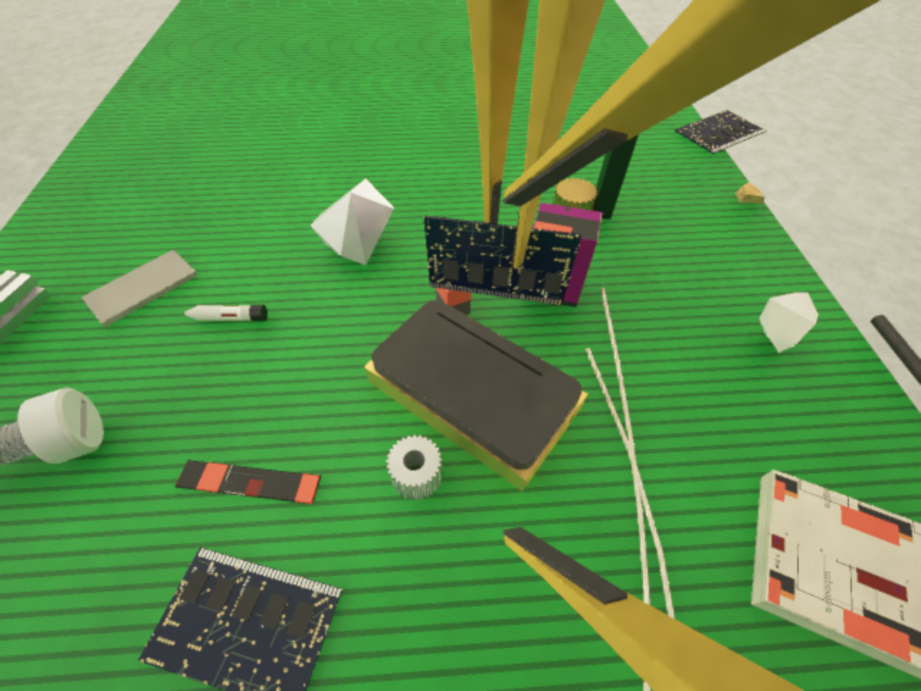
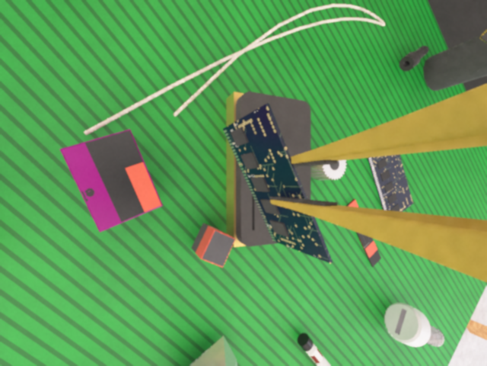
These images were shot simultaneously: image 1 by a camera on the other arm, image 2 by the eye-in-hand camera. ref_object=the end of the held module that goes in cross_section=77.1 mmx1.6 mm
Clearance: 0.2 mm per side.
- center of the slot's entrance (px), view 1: (487, 342)
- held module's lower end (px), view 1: (495, 295)
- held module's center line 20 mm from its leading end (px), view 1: (497, 269)
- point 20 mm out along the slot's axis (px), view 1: (489, 321)
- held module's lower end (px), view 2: (249, 187)
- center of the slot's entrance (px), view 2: (253, 177)
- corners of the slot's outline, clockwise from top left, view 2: (252, 126), (254, 126), (254, 228), (252, 228)
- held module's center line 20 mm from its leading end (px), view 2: (266, 187)
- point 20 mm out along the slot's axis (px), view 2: (266, 176)
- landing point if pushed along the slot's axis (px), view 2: (234, 186)
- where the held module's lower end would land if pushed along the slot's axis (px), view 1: (492, 323)
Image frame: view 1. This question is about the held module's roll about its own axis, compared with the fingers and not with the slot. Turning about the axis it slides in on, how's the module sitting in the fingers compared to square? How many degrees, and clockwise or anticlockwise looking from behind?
27 degrees anticlockwise
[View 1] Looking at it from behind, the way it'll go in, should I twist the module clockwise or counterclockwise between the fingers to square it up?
clockwise
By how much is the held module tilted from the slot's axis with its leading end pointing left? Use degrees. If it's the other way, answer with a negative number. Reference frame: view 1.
-1
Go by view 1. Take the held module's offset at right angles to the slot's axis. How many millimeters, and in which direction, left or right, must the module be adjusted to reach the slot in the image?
2 mm, left
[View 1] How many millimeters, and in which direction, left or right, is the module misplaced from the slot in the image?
2 mm, right
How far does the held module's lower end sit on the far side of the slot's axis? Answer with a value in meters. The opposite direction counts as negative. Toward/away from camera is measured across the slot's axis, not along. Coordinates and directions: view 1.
0.016
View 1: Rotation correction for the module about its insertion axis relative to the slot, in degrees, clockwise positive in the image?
+27
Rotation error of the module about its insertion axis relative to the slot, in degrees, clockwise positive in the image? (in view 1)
-27
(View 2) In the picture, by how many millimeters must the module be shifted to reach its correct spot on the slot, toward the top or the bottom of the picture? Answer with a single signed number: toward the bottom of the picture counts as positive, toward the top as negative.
-6 mm
